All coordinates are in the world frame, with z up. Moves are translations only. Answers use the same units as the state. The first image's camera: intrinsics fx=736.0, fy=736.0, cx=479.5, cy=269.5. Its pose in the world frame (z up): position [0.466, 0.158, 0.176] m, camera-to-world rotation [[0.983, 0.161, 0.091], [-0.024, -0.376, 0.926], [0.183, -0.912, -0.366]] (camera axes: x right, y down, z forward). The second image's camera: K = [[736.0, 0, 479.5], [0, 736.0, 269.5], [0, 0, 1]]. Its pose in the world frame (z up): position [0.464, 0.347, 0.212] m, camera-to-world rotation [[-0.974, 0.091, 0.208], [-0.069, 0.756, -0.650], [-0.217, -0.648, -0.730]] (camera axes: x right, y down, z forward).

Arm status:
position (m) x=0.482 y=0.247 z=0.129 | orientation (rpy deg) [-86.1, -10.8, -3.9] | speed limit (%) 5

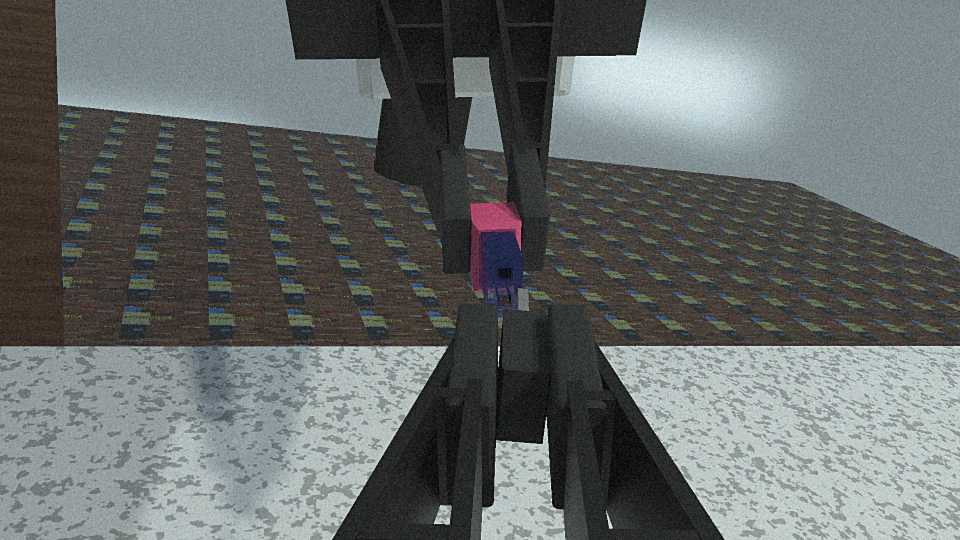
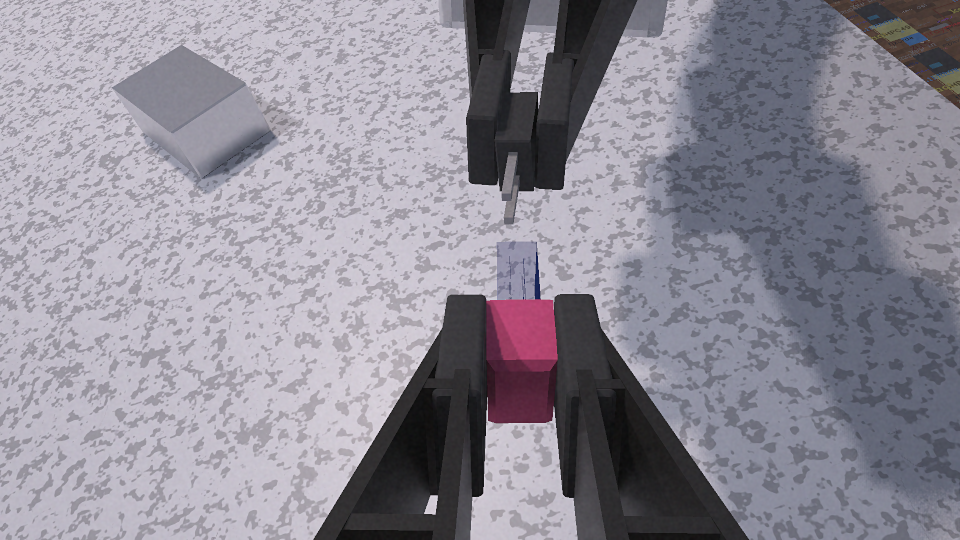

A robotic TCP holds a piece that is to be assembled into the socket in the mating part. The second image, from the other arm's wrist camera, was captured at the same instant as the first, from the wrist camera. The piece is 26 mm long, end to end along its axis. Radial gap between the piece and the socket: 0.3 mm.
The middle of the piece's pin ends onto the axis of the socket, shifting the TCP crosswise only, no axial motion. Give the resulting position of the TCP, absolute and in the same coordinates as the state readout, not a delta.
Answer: x=0.481 y=0.247 z=0.127
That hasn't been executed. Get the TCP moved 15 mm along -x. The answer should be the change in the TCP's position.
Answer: x=-0.015 y=0.000 z=0.000
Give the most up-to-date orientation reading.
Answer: [-86.1, -10.8, -3.9]
